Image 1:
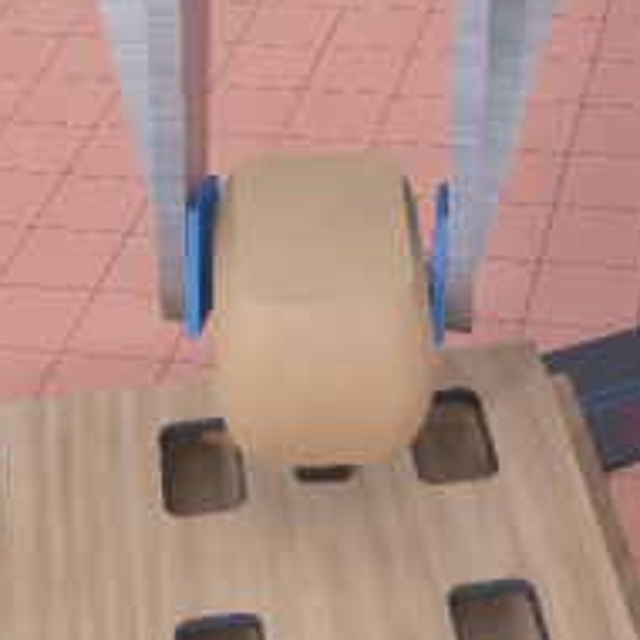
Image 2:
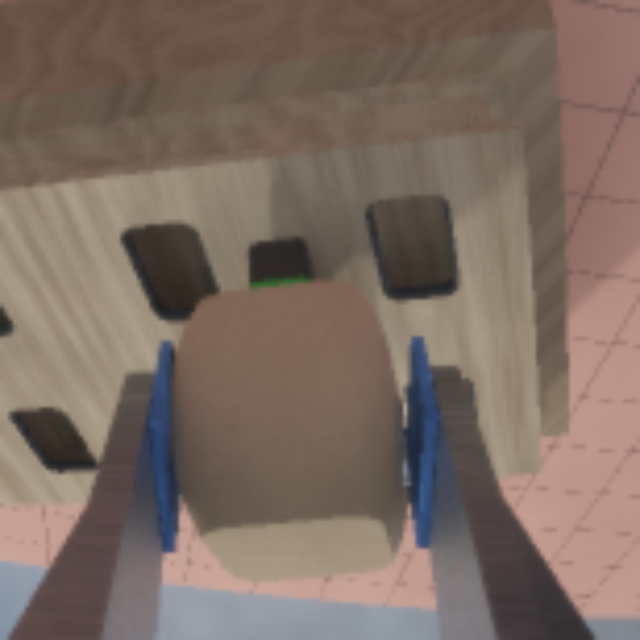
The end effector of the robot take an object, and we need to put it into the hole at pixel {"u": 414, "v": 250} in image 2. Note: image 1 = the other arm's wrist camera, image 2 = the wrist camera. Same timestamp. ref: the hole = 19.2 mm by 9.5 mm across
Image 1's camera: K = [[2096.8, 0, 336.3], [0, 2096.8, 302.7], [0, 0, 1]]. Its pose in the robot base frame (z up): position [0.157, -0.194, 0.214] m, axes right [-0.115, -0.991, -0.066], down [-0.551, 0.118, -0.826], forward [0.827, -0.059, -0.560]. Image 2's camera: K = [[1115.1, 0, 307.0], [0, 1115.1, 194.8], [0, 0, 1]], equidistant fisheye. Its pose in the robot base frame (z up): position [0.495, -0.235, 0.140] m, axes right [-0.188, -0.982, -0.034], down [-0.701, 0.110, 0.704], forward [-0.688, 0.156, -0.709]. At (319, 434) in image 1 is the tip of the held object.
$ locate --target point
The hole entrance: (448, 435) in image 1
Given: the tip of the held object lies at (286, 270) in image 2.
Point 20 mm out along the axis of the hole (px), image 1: (443, 315)
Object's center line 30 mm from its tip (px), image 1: (321, 280)
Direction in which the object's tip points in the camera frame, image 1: [-0.01, 0.69, 0.72]
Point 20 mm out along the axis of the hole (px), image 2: (419, 368)
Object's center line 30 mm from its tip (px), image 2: (298, 478)
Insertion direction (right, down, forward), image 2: [0.03, -0.70, 0.71]
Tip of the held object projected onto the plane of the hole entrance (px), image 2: (286, 259)
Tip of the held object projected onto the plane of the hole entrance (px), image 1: (320, 446)
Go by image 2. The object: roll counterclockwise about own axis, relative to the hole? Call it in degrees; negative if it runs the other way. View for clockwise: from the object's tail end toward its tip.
-3
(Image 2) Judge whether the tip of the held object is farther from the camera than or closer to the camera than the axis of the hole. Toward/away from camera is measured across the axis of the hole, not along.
Farther
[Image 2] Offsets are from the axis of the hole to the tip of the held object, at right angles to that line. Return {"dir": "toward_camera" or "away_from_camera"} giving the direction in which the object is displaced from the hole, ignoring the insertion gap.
{"dir": "away_from_camera"}
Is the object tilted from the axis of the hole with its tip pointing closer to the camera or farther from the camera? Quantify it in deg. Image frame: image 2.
Closer, 12°
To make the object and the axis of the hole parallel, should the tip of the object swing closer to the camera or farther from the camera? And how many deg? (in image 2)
Farther, 12°
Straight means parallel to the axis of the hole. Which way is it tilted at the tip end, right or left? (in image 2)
left
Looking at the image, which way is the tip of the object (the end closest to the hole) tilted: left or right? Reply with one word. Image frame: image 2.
left
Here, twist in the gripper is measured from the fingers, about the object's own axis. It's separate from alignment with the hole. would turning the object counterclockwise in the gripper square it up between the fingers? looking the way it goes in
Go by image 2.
no
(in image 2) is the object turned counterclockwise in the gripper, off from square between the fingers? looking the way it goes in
yes
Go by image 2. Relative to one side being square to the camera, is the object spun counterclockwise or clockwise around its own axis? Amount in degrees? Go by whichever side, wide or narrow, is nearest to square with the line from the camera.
Counterclockwise, 7°
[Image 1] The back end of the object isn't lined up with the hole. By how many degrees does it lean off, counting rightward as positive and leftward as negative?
+4°
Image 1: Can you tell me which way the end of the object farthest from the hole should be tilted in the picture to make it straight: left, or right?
Left
